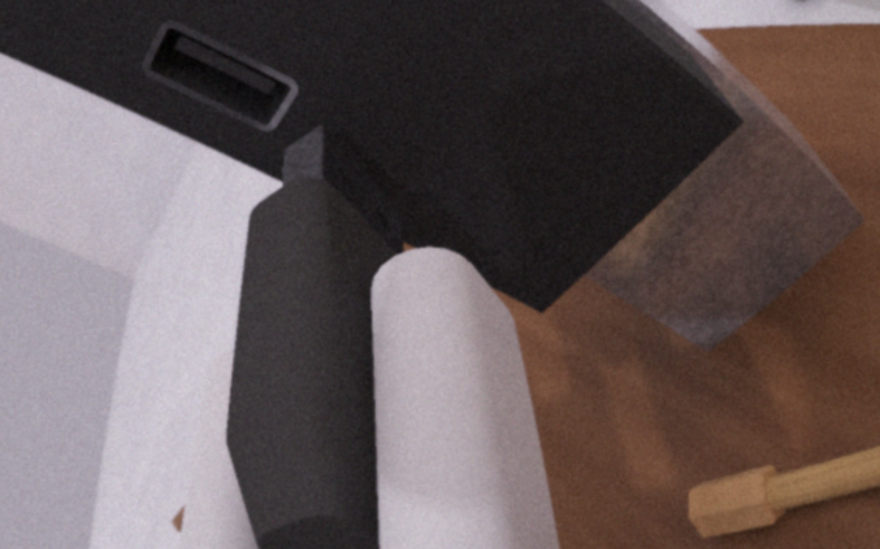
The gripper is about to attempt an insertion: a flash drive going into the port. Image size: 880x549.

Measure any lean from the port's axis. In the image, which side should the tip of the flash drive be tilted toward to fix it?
Right

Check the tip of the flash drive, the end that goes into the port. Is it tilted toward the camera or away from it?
Away from it

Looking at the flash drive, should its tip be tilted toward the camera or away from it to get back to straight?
toward

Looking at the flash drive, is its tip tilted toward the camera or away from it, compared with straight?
away

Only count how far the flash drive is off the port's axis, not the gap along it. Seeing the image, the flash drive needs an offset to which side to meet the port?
The left

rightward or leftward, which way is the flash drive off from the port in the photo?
rightward

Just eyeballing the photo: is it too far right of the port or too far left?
It's too far right.

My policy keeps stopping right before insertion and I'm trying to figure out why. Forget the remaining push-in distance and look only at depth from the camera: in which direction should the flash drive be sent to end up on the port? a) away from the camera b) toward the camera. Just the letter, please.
b

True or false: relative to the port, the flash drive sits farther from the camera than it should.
True

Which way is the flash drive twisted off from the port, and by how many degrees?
Clockwise, 22°

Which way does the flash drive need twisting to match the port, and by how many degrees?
Counterclockwise, 22°
